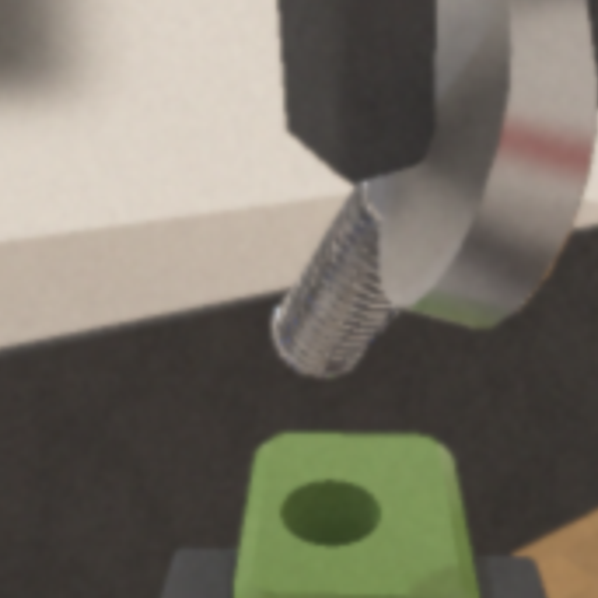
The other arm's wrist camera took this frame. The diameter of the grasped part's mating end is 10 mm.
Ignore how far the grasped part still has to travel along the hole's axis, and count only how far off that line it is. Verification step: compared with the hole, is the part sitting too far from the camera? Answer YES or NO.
YES
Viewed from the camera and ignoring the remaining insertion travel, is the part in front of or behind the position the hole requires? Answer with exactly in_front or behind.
behind
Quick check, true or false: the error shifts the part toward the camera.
False
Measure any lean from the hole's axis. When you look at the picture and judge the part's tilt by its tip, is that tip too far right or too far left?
The tip is too far left.
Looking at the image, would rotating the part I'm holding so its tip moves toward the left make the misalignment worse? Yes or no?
Yes
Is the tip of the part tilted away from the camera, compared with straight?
Yes
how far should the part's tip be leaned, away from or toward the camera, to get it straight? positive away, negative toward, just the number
-36°
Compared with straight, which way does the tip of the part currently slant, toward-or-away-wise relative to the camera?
Away from the camera
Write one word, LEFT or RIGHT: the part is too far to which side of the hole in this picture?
LEFT
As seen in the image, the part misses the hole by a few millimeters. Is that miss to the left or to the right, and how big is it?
To the left, 1.6 mm
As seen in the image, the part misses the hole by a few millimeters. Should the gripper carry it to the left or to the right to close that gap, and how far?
To the right, 1.6 mm
